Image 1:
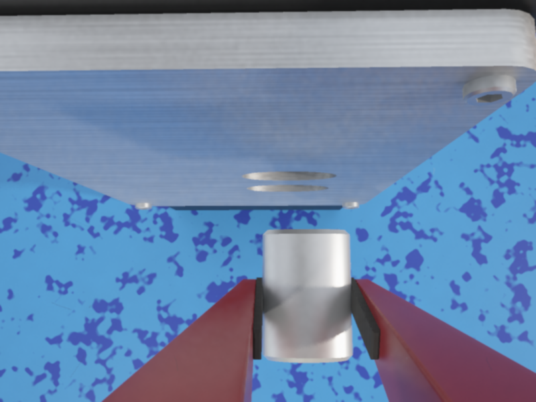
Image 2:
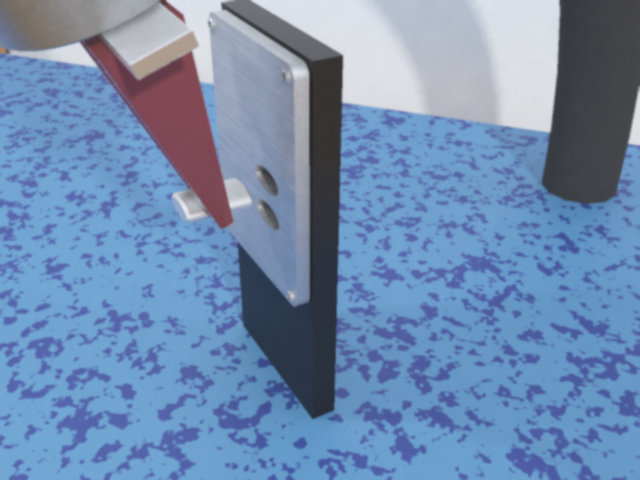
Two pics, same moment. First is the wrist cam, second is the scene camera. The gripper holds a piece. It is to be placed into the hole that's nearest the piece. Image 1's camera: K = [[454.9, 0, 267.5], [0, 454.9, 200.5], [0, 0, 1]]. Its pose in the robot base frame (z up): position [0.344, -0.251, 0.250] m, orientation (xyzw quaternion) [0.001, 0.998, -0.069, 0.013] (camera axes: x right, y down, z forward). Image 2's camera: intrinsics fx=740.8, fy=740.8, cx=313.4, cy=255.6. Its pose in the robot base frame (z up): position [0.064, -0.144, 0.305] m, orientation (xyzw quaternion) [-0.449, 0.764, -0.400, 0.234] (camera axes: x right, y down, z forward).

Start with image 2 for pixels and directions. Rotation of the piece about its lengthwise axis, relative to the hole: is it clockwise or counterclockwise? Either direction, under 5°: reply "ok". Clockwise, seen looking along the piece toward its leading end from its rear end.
ok
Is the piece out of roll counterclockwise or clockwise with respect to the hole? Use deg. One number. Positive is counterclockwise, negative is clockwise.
-1
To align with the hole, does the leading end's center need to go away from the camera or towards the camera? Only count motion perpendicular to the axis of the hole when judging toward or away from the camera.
Away
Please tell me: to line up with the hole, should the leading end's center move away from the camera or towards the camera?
Away
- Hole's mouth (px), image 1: x=288, y=176
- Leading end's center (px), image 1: x=306, y=230
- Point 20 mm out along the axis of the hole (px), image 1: x=289, y=255
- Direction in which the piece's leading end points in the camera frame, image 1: [0.00, -0.99, 0.14]
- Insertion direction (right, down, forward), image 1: [0.00, -0.99, 0.14]
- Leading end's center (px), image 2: x=243, y=191
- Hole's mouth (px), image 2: x=266, y=180
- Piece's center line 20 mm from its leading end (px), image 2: x=202, y=202
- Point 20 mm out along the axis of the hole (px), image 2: x=227, y=190
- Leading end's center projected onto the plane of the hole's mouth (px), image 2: x=270, y=184
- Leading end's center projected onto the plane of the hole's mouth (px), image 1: x=305, y=176
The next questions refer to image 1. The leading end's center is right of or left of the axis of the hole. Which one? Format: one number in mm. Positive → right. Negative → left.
4.2
